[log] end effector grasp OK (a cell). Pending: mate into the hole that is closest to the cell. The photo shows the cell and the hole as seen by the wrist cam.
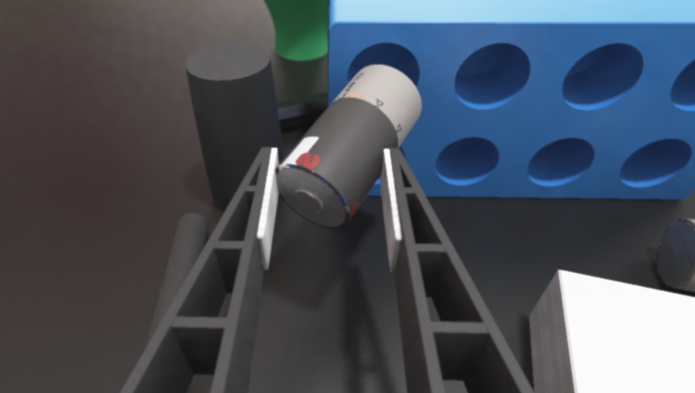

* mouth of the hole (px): (383, 77)
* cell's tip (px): (386, 97)
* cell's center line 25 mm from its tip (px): (351, 143)
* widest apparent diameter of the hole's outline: 74 px
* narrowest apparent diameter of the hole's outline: 65 px
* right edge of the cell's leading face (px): (422, 102)
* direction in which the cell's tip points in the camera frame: [0.52, -0.70, 0.50]
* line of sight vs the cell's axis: 44°
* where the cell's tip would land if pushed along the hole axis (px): (383, 77)
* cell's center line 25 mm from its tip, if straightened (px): (393, 141)
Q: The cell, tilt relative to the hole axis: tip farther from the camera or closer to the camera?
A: closer
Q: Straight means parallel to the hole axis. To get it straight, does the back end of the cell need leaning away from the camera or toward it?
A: Toward the camera
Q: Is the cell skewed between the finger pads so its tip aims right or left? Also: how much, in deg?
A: 30° right
